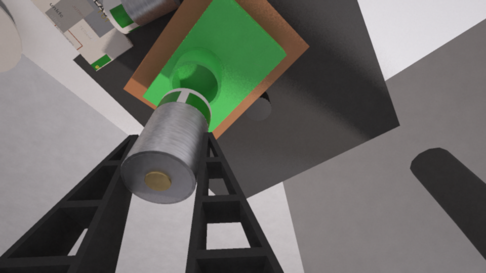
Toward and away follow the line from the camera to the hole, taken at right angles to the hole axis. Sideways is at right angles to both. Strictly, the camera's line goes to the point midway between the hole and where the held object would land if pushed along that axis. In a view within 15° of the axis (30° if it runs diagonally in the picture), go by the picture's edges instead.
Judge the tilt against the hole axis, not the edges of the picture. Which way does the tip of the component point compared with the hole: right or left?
Right

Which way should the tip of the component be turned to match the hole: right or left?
Left

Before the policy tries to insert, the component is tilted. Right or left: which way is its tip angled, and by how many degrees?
Right, 2 degrees

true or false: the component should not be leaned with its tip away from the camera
false
